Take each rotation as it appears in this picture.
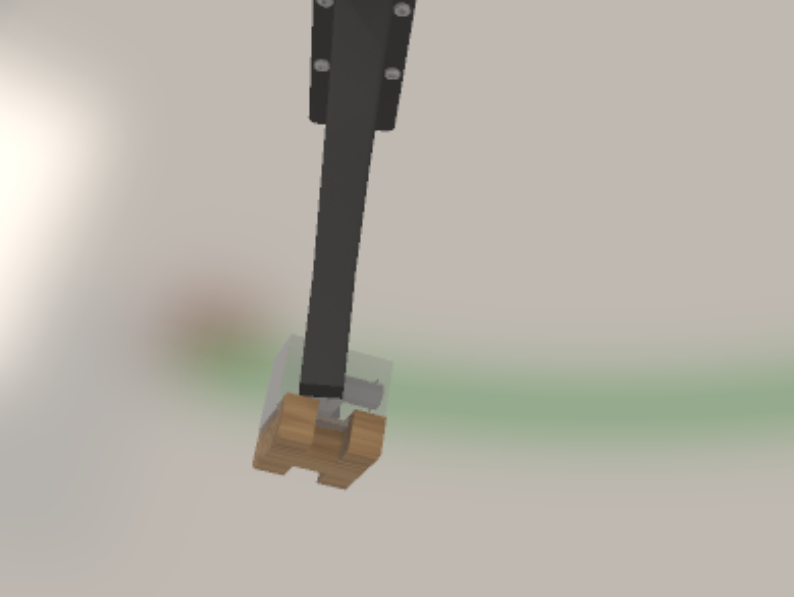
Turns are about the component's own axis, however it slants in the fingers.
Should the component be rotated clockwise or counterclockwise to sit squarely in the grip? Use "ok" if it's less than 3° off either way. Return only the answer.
counterclockwise
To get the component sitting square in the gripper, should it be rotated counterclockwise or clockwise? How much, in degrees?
15° counterclockwise
